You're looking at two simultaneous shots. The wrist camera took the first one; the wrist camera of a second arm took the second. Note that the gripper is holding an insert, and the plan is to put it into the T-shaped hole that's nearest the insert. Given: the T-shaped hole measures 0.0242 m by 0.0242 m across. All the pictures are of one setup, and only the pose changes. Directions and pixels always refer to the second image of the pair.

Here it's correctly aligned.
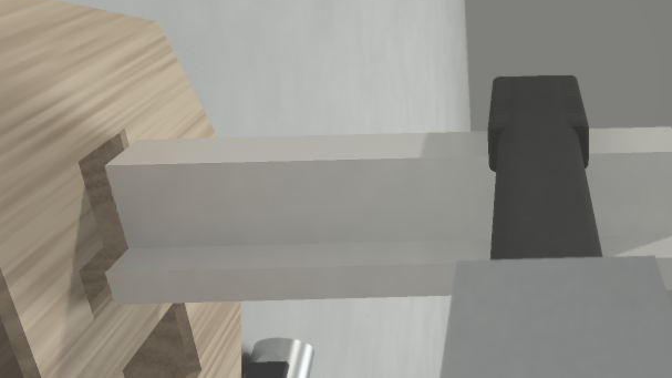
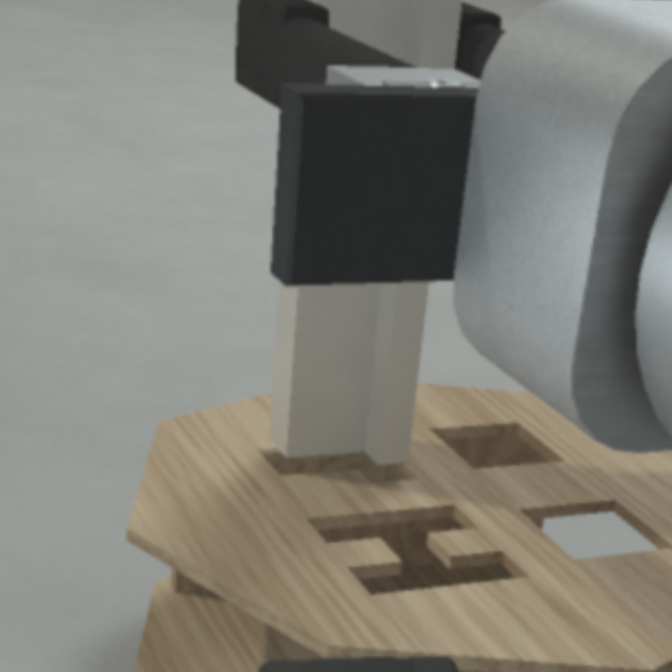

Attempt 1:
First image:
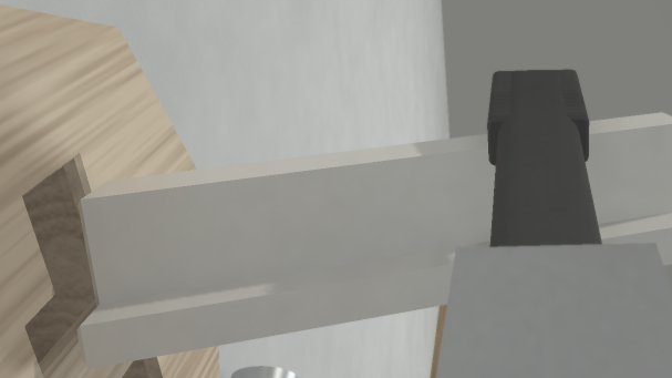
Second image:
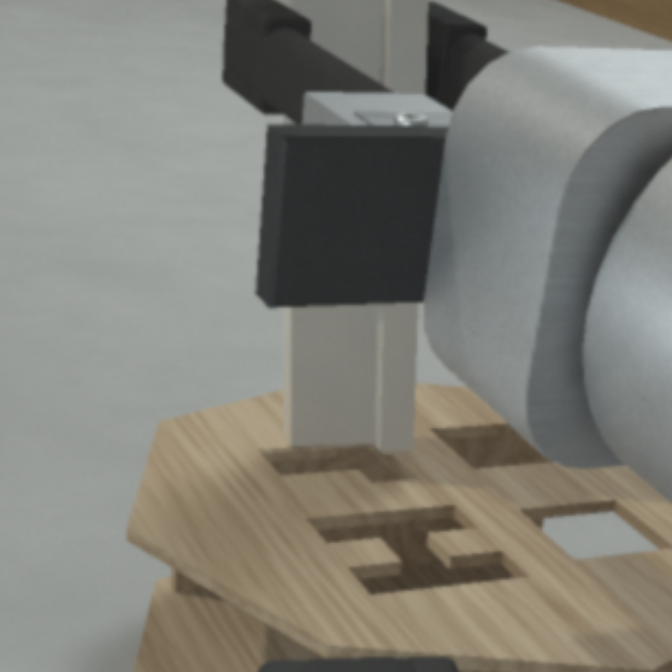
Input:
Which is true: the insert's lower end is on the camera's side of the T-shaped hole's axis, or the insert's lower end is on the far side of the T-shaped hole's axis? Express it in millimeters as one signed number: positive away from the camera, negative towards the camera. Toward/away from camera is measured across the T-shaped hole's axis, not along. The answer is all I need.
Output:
1.8
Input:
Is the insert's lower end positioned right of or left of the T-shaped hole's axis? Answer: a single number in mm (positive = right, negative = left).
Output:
2.4
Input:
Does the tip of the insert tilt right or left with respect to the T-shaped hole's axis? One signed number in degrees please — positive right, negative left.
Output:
4
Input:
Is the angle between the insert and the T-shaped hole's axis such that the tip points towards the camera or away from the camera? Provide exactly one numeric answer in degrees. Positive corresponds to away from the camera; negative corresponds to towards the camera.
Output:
-9
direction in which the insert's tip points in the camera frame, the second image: [-0.02, 0.92, 0.39]
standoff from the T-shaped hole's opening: 2.5 mm

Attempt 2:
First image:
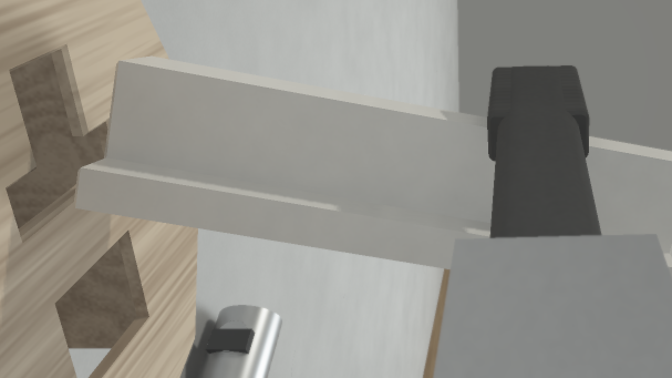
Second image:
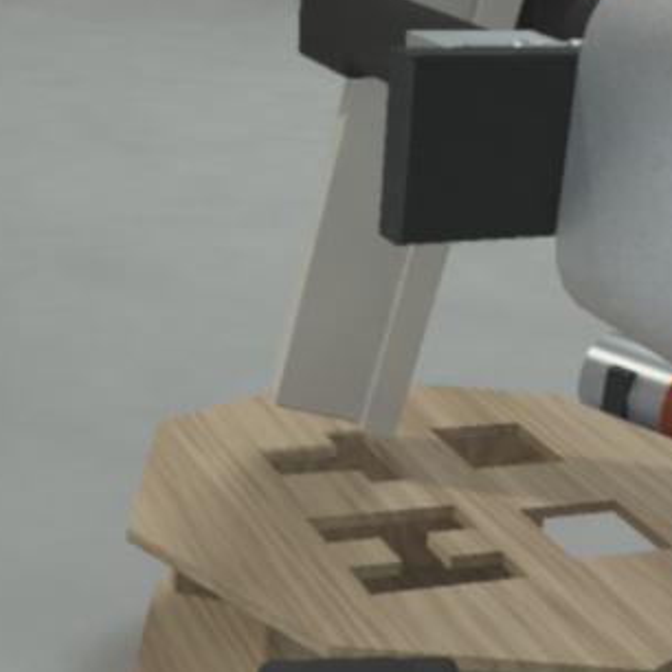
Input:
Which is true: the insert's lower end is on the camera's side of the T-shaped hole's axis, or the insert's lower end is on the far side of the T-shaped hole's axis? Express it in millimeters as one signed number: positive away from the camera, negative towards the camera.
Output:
2.7
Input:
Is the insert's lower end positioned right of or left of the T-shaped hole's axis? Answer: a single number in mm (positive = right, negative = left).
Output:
-1.3
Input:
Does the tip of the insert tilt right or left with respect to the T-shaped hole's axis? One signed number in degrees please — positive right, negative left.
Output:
-10
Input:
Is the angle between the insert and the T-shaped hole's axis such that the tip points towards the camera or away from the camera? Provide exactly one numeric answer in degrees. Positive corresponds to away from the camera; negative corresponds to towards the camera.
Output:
-4
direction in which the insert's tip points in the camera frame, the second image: [-0.26, 0.85, 0.46]
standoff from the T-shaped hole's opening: 8.4 mm

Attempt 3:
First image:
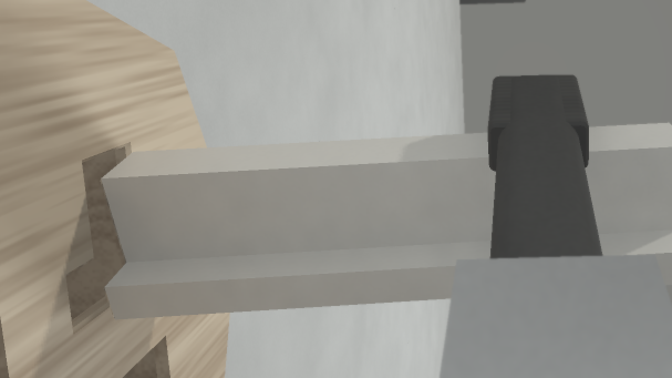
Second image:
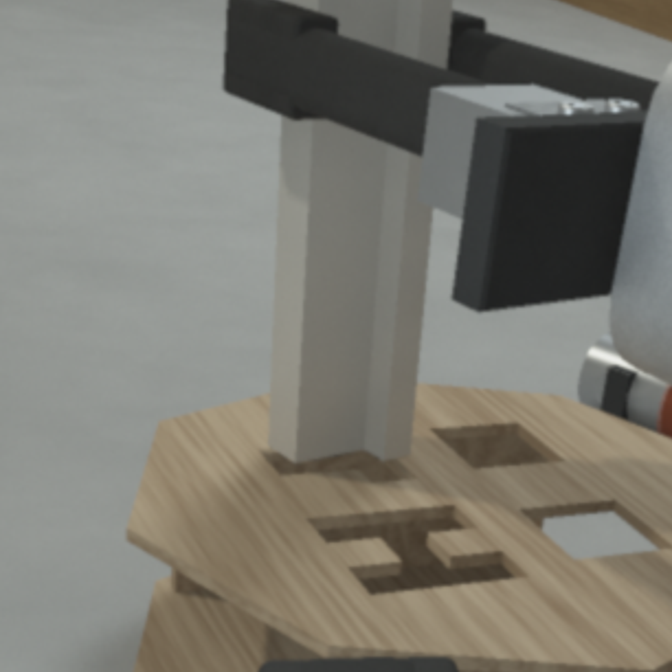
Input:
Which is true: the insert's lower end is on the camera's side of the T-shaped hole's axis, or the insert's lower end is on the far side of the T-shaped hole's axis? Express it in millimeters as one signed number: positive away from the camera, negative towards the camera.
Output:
2.2
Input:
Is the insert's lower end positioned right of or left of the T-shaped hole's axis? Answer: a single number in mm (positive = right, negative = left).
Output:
-0.4
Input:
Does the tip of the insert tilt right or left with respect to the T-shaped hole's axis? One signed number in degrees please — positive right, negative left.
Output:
1
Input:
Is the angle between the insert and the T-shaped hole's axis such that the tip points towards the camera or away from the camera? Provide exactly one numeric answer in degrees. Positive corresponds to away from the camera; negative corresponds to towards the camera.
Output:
0
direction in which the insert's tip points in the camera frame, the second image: [-0.07, 0.85, 0.52]
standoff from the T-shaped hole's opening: 1.0 mm
